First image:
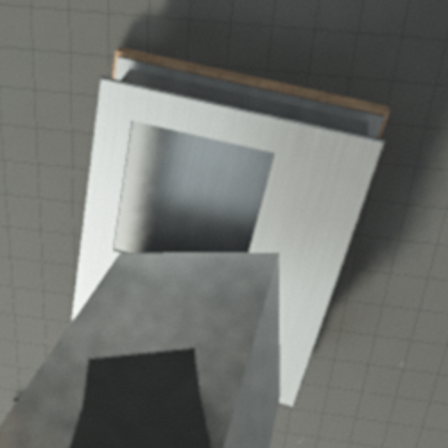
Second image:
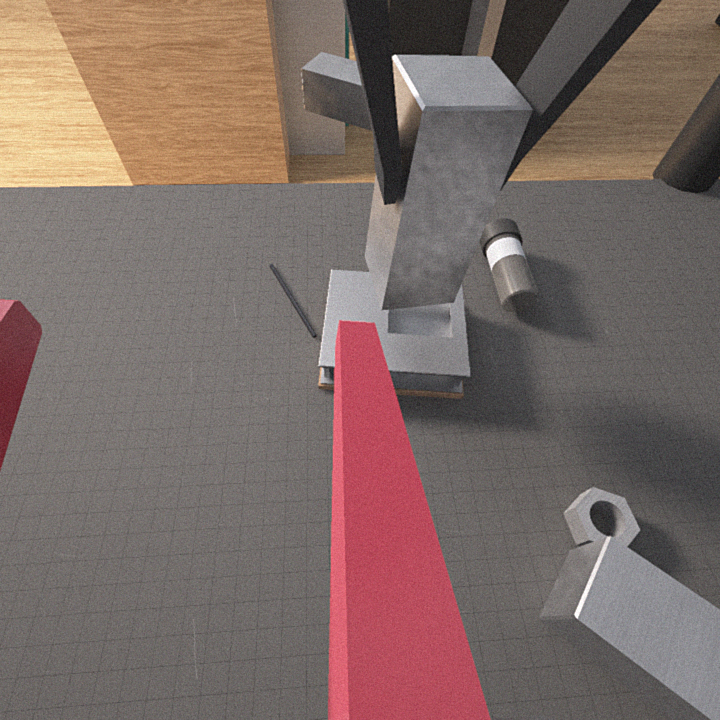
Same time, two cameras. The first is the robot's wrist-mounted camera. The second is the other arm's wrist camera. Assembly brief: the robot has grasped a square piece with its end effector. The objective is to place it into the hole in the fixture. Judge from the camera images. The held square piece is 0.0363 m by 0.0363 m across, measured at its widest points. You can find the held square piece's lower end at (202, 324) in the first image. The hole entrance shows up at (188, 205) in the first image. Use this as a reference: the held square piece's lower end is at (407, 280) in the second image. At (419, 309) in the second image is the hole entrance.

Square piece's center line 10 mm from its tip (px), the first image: (194, 344)
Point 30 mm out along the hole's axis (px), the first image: (167, 256)
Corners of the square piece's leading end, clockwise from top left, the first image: (124, 255), (275, 255), (276, 390), (138, 384)
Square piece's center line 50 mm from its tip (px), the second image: (430, 192)
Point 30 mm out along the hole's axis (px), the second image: (427, 274)
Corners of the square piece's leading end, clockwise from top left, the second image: (366, 259), (429, 254), (450, 302), (382, 309)
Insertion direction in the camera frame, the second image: [-0.03, 0.54, 0.84]
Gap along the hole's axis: 36.9 mm
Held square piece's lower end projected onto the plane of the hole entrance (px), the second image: (399, 324)
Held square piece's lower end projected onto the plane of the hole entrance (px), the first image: (223, 254)
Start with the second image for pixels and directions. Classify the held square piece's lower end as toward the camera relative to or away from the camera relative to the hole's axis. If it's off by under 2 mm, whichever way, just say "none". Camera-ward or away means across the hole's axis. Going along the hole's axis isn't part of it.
Toward
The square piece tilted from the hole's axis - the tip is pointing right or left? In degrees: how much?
Left, 3.0°
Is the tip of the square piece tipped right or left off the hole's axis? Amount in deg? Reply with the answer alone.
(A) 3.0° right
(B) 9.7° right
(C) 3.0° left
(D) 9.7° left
C
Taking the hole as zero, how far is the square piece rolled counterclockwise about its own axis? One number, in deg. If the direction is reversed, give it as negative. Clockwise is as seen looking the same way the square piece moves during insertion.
+15.4
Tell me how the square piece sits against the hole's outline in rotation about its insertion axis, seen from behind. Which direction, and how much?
Counterclockwise, 15.4 degrees
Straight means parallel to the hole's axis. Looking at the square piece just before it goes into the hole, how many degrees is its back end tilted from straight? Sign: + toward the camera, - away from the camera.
-3.0°
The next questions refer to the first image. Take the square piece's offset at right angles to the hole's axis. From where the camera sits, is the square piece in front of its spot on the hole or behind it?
behind
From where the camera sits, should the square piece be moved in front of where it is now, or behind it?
in front
